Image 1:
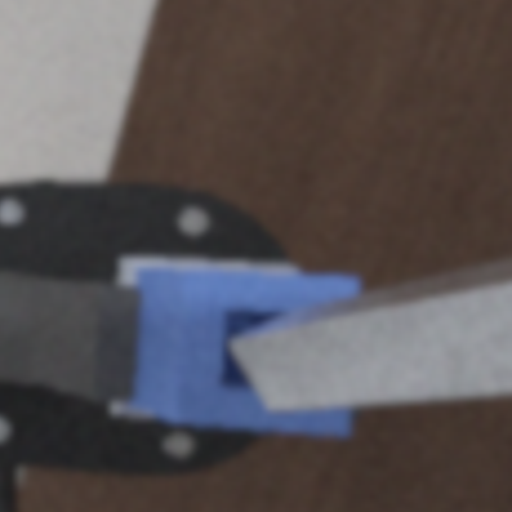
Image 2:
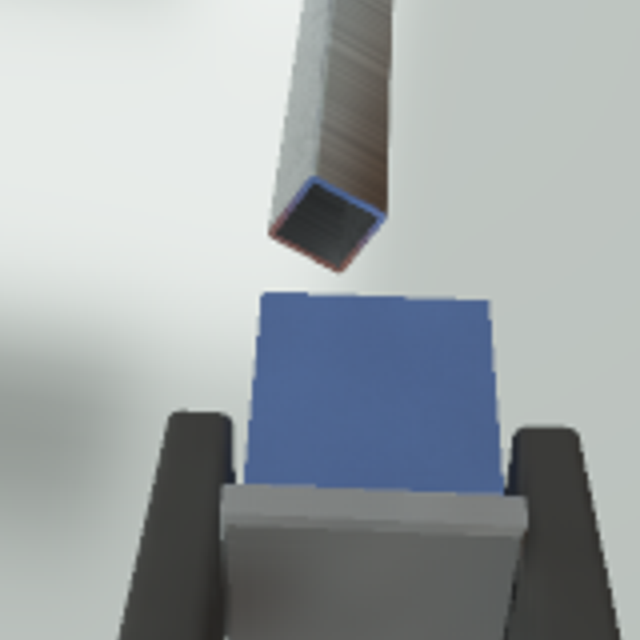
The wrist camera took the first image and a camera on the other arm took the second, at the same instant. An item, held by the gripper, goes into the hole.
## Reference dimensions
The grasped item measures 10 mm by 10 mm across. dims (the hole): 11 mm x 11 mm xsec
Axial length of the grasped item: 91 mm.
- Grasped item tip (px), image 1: (287, 360)
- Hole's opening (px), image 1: (266, 351)
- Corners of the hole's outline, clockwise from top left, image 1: (225, 308), (313, 314), (308, 394), (220, 387)
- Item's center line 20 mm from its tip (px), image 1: (375, 346)
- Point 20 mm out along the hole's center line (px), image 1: (337, 363)
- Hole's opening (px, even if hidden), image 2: (370, 368)
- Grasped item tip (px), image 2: (326, 225)
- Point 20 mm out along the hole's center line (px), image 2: (372, 219)
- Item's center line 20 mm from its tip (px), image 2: (335, 124)
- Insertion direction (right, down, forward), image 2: [-0.03, 0.58, -0.82]
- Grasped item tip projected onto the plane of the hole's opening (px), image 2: (319, 366)
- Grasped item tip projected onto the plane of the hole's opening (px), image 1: (226, 349)
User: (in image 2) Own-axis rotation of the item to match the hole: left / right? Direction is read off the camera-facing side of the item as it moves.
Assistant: Left
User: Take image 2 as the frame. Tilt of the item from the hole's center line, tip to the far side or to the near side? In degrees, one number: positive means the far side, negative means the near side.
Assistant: -8.9
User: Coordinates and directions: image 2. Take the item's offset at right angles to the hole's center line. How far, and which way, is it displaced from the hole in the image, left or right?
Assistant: 5 mm left
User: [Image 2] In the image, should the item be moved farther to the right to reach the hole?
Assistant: Yes
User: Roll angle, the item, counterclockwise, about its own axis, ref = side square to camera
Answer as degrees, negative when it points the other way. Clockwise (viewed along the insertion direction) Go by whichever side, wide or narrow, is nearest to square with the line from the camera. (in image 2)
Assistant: 27.5
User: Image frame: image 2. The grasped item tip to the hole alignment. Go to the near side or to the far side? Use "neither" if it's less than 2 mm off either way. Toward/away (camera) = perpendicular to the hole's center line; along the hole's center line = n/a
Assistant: neither
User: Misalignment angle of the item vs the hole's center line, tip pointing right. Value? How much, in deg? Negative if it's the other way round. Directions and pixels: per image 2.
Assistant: -1.3
